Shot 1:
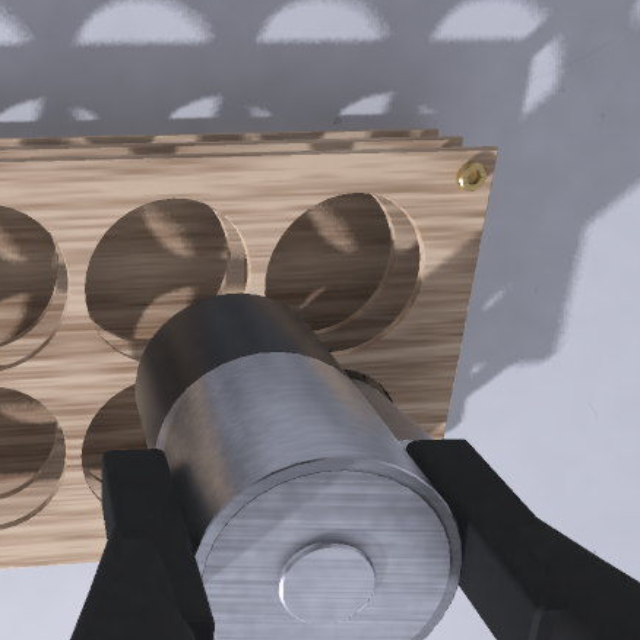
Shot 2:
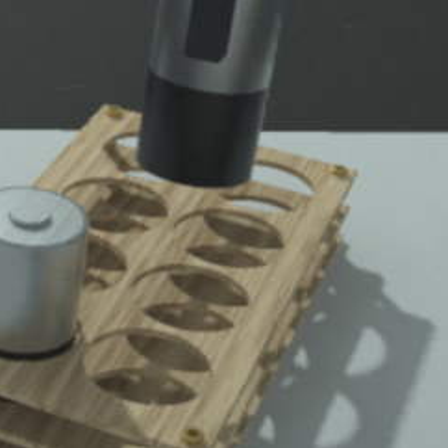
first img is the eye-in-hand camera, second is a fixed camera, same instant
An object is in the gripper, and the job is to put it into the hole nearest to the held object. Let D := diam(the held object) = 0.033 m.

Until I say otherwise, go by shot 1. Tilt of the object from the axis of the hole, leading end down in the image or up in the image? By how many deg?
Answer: Up, 1°
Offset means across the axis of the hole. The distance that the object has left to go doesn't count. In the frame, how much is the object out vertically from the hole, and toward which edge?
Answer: 5.5 mm, toward the bottom edge
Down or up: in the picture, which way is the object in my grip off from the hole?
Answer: down
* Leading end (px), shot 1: [229, 383]
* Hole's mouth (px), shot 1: [168, 284]
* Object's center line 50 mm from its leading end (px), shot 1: [302, 532]
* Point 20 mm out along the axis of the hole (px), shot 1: [194, 313]
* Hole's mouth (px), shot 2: [191, 297]
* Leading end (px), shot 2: [193, 165]
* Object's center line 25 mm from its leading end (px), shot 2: [207, 81]
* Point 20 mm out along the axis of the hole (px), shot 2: [200, 238]
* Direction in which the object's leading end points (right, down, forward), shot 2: [-0.10, 0.91, 0.41]
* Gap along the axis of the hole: 4.25 cm
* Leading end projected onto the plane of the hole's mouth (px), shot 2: [173, 292]
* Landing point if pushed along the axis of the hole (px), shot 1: [168, 309]
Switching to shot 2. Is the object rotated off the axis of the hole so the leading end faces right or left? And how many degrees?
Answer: Left, 1°
